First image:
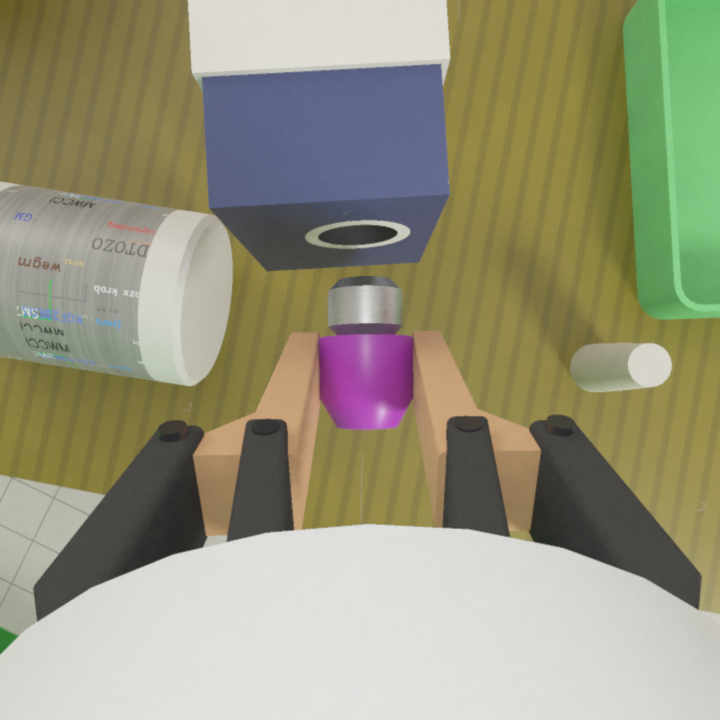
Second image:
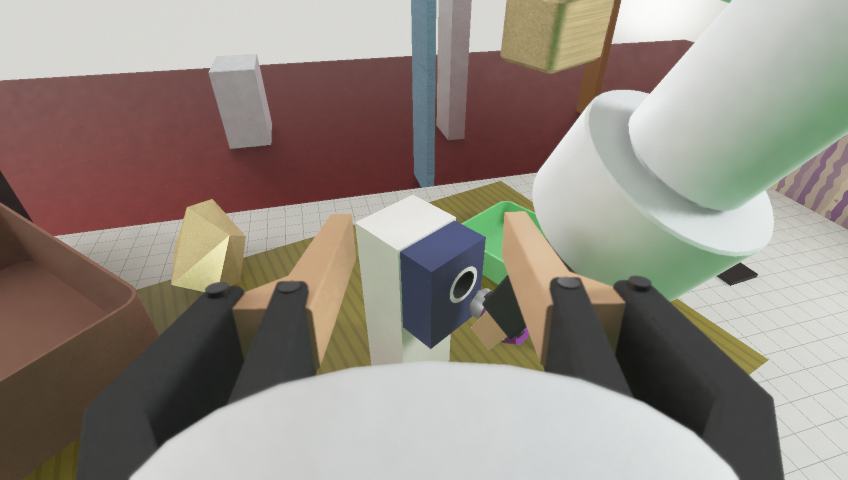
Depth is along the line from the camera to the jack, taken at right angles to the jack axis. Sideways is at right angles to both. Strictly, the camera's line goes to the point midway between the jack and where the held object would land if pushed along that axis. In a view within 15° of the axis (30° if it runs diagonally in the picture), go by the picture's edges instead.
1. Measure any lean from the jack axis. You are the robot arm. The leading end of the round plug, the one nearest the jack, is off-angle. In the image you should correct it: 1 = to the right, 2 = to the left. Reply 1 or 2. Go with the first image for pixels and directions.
2

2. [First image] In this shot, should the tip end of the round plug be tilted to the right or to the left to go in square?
It should be tilted to the left.

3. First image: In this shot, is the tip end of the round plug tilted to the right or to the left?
It's tilted to the right.

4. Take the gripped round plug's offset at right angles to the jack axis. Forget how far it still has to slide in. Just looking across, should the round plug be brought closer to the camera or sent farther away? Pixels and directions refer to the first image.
closer

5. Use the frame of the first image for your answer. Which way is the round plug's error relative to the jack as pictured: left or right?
Right

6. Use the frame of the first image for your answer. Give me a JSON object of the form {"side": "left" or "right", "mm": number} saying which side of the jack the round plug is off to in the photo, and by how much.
{"side": "right", "mm": 1.1}

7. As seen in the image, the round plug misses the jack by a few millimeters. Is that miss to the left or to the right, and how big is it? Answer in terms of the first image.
To the right, 1.1 mm
